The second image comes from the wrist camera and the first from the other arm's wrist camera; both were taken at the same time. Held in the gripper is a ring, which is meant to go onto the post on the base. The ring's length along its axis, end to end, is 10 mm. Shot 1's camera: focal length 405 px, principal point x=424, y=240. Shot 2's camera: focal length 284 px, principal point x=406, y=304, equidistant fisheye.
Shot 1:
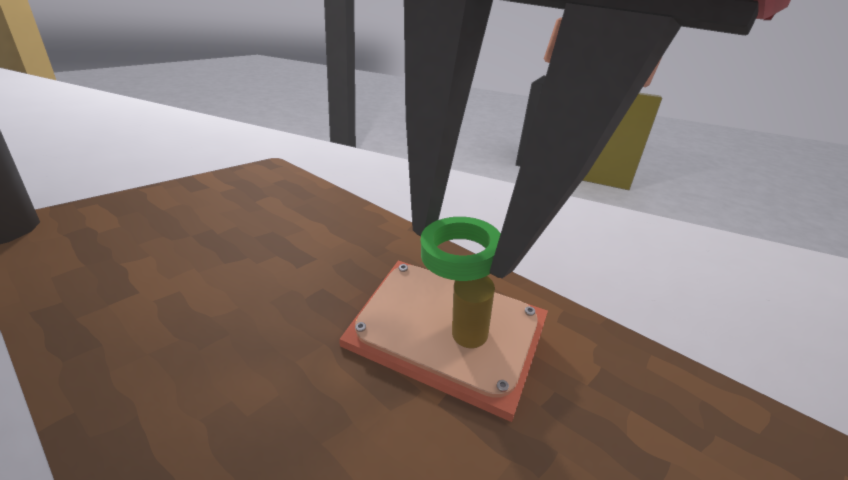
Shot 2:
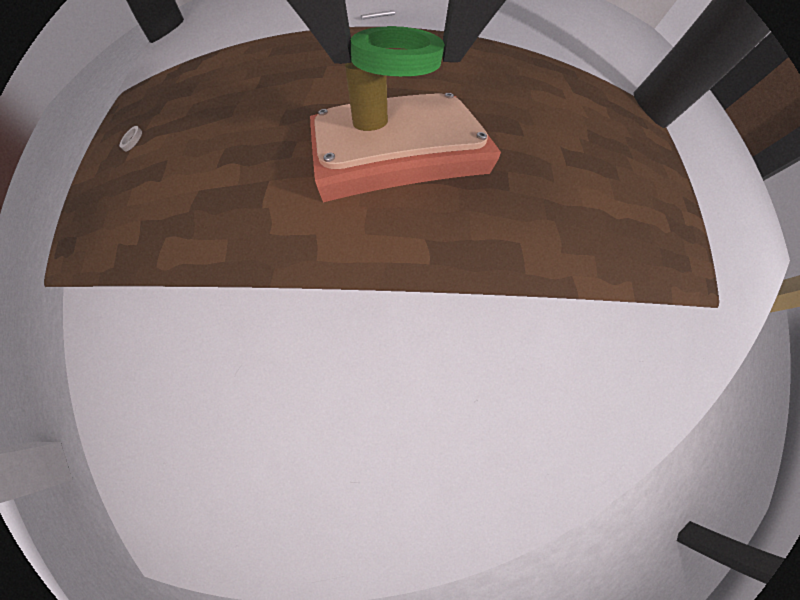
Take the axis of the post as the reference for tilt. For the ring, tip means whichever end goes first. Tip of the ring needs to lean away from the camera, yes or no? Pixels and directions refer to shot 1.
Yes
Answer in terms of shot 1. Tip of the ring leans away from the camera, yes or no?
No
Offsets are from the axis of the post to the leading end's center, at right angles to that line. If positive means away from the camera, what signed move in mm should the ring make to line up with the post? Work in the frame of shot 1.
-14.7 mm
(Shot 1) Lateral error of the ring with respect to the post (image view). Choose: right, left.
Left
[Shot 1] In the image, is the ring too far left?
Yes
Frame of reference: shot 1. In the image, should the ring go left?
No
